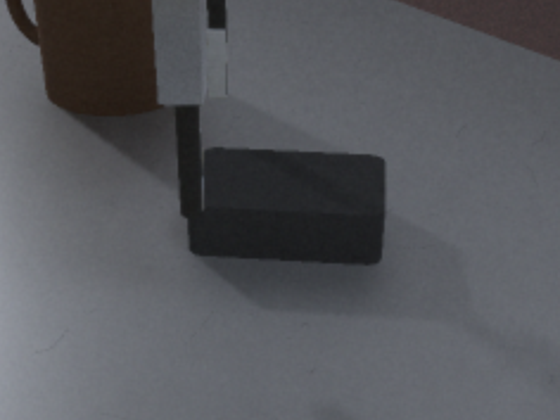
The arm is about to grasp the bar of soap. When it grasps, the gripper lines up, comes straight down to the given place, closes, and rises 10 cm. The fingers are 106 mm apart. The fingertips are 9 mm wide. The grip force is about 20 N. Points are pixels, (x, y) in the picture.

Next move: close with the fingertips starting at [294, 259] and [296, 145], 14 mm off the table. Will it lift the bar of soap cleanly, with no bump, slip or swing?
Yes.
